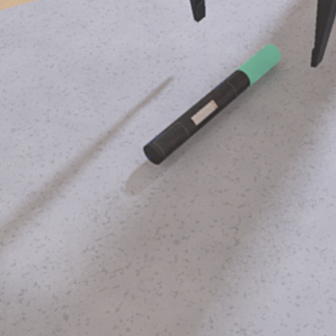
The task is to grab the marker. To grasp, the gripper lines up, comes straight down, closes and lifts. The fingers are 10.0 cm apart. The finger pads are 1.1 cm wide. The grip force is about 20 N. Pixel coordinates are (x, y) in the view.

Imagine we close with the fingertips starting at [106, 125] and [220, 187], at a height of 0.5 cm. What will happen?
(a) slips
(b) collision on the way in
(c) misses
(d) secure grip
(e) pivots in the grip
d
